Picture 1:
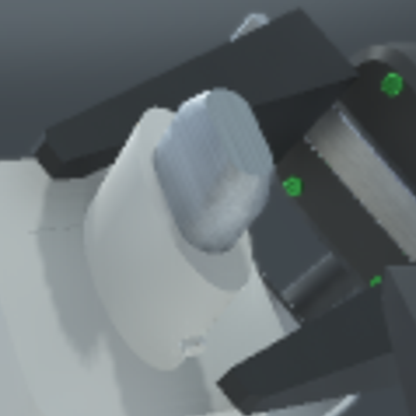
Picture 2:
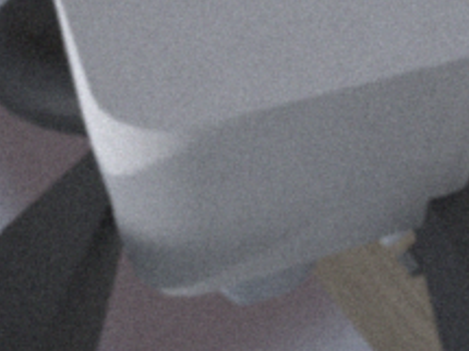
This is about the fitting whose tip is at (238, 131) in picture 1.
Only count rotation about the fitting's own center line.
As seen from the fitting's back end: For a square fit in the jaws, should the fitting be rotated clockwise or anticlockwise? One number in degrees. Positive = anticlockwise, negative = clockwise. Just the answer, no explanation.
-20.8
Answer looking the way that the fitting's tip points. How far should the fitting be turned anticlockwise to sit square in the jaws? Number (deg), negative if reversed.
-20.8
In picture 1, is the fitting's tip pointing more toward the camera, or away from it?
toward
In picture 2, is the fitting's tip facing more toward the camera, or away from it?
away
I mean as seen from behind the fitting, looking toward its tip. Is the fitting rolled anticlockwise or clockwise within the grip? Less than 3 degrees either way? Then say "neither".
anticlockwise
